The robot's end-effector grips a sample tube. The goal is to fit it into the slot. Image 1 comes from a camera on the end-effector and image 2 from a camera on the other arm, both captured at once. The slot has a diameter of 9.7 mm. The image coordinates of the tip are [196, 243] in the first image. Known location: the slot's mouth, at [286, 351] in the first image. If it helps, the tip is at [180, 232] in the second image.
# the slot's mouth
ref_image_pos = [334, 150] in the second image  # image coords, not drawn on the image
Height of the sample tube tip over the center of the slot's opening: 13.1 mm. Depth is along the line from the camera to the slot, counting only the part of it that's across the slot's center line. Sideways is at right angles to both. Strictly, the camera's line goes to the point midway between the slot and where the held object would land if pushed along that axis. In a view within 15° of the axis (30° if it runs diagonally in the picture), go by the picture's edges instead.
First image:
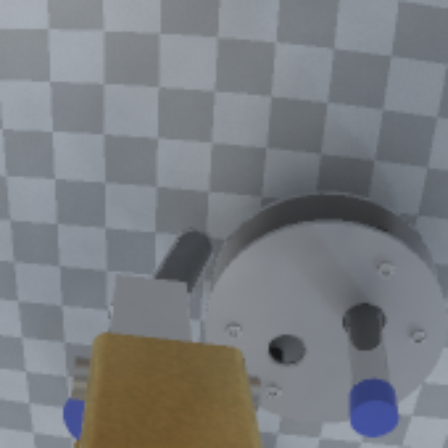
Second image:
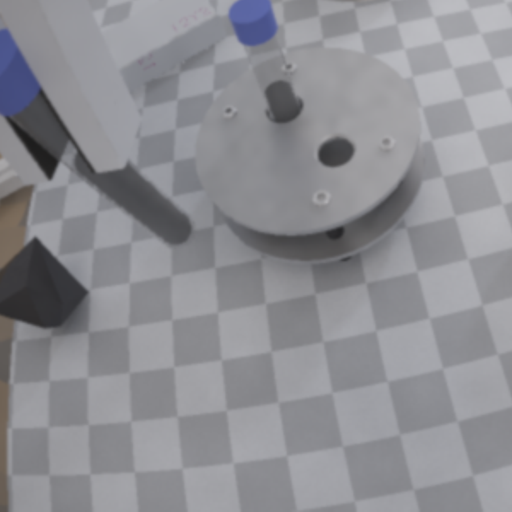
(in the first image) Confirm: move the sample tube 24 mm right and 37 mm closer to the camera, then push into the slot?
No. That move goes the wrong way. Tilt the sample tube's tail end 7° right and 5° farther from the camera, pivoting on its tip. Shift the sample tube 24 mm right and 37 mm farther from the camera. Then slide it straight in.
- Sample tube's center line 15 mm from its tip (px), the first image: [179, 274]
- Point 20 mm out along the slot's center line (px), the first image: [284, 402]
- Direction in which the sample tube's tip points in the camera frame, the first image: [0.27, -0.52, 0.81]
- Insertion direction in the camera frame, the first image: [0.15, -0.60, 0.79]
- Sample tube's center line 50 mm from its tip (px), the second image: [44, 111]
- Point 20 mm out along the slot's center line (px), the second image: [319, 98]
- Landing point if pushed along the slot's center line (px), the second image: [201, 259]
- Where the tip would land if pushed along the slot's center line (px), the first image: [203, 216]
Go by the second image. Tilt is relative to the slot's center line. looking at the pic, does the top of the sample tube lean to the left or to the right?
left
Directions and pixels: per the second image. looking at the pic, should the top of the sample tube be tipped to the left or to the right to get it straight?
right
